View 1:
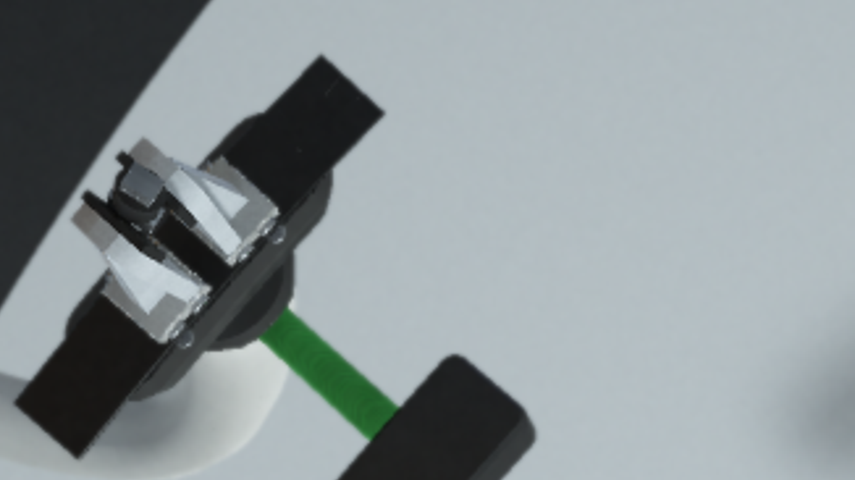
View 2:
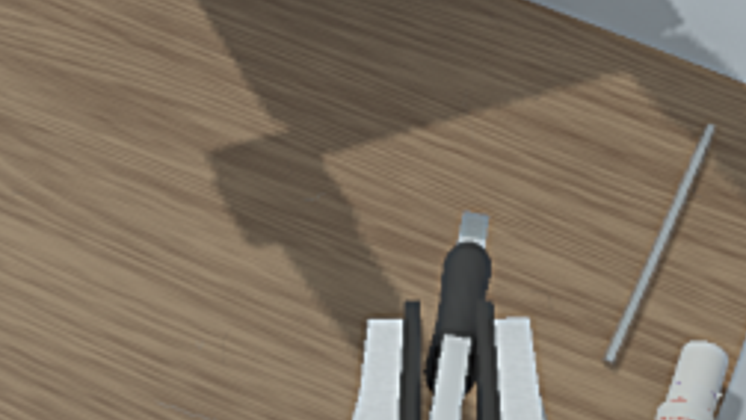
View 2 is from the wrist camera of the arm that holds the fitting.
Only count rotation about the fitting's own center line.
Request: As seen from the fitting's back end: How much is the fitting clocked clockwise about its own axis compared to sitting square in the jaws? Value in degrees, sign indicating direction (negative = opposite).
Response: +8.8
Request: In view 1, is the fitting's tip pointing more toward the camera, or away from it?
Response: Toward
